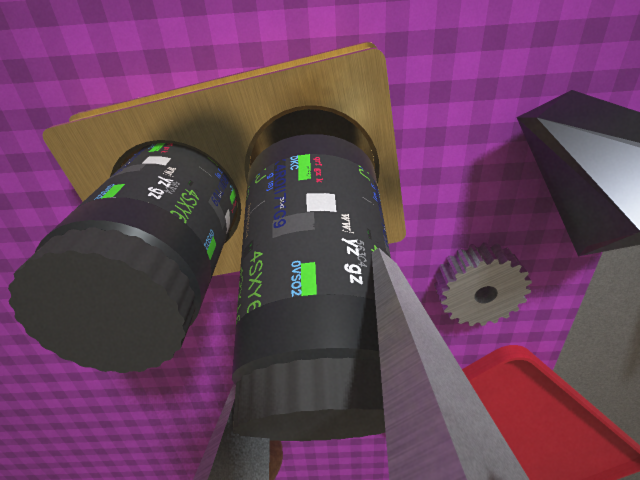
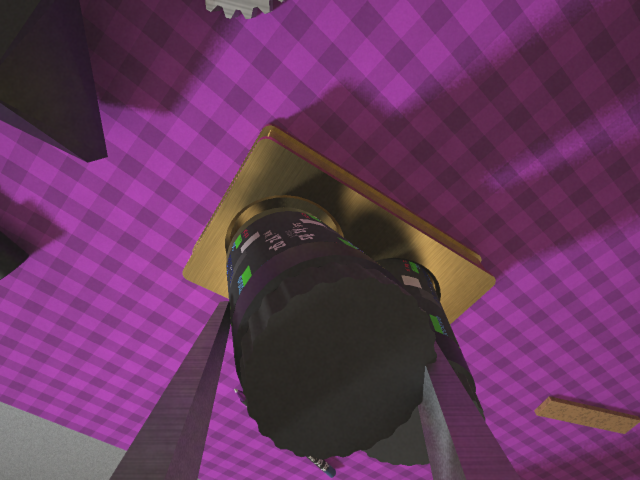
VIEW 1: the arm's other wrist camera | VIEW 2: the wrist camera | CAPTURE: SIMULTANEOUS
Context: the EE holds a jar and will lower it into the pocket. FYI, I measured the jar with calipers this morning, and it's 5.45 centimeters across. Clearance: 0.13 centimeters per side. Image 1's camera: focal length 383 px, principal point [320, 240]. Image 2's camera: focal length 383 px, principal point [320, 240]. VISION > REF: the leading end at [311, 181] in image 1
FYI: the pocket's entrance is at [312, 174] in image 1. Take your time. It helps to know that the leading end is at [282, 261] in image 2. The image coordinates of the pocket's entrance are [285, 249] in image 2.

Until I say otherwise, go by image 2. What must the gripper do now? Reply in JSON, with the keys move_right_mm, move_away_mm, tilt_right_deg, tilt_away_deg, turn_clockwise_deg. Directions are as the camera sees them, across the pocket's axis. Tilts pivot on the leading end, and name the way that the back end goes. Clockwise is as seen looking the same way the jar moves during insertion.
{"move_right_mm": 0.6, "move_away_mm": -0.8, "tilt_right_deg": -11, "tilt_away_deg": 19, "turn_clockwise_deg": 0}
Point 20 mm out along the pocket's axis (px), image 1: [311, 194]
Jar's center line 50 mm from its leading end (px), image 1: [317, 283]
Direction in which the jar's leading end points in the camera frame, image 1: [-0.05, -0.82, 0.57]
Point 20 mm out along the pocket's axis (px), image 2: [283, 273]
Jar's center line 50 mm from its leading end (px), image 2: [305, 301]
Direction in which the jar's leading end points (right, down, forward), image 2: [-0.26, -0.24, 0.94]
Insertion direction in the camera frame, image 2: [-0.02, -0.53, 0.85]
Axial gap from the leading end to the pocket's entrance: 10 mm
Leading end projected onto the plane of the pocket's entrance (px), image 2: [284, 250]
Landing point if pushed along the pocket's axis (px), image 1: [312, 172]
